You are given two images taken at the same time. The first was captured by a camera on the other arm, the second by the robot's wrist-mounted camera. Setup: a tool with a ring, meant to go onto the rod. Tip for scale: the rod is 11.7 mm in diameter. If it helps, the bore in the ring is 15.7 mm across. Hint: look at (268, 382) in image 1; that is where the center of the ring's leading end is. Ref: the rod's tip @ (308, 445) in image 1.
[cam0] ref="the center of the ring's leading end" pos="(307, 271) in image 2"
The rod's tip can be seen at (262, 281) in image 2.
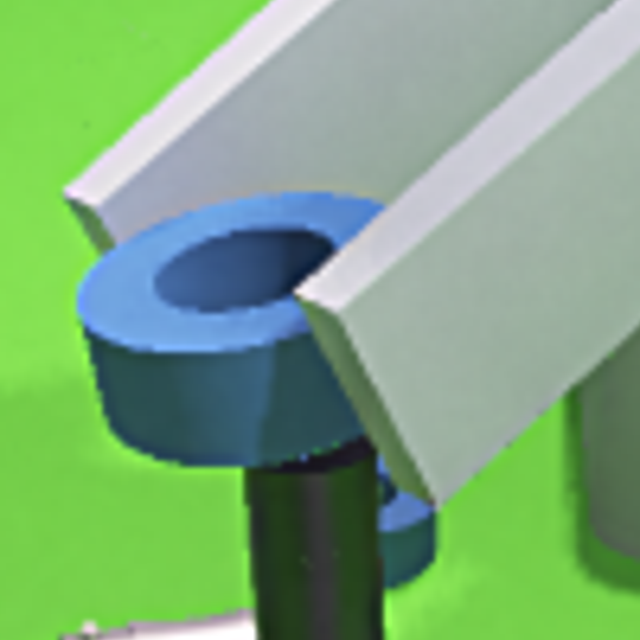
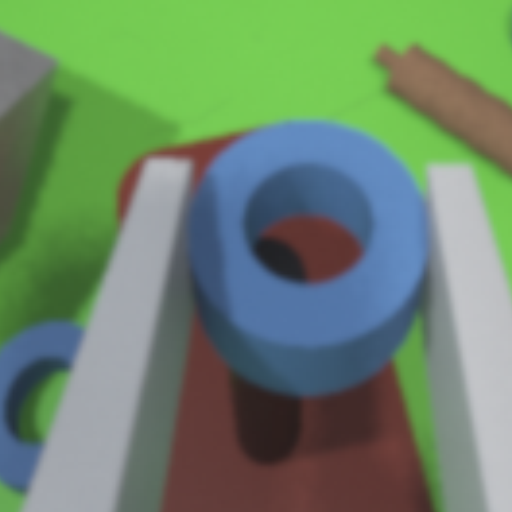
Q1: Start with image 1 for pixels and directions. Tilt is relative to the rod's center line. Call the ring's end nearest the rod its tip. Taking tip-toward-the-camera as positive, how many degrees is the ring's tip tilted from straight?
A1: -5 degrees
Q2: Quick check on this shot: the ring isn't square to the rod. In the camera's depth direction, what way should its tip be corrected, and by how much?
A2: Toward the camera, 5°
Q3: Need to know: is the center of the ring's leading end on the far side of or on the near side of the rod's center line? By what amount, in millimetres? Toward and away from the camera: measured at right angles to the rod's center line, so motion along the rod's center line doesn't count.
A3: far side, 4.8 mm
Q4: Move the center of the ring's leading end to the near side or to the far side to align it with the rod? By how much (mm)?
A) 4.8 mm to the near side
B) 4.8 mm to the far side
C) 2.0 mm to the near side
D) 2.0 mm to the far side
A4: A
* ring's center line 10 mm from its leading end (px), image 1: (247, 278)
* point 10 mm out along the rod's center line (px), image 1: (302, 335)
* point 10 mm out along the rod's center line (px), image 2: (261, 248)
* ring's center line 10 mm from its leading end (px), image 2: (308, 224)
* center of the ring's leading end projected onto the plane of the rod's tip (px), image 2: (306, 284)
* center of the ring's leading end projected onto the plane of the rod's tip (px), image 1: (271, 425)
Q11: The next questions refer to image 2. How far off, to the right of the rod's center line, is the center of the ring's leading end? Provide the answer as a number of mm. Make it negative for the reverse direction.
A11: 5.7
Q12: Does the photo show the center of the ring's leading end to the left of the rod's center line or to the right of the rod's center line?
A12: right
